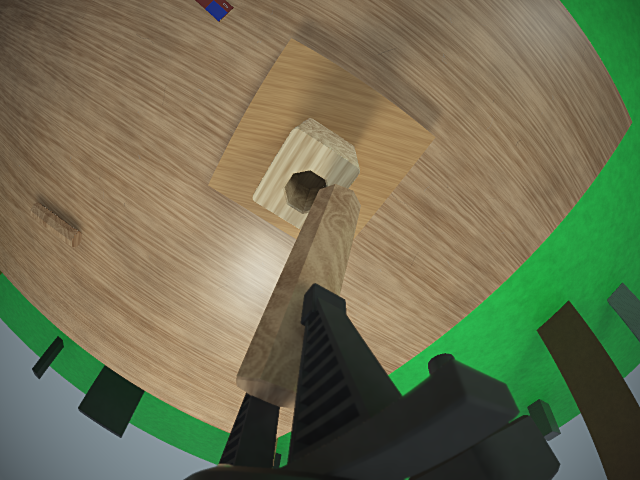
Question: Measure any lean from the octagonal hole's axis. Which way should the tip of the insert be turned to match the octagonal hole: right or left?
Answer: Left

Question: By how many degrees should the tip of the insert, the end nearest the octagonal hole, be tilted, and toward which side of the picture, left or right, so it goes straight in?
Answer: 7° to the left

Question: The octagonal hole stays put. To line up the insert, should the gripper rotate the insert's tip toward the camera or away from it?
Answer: Rotate the tip 15° away from the camera.

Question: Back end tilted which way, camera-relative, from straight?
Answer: Away from the camera.

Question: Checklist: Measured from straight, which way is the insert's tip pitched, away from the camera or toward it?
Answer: The tip is pitched 15° toward the camera.

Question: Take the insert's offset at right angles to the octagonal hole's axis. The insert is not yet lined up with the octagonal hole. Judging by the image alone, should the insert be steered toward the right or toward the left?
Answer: Toward the left

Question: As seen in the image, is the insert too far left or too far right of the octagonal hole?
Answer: Too far right

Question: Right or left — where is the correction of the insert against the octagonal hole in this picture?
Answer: Left
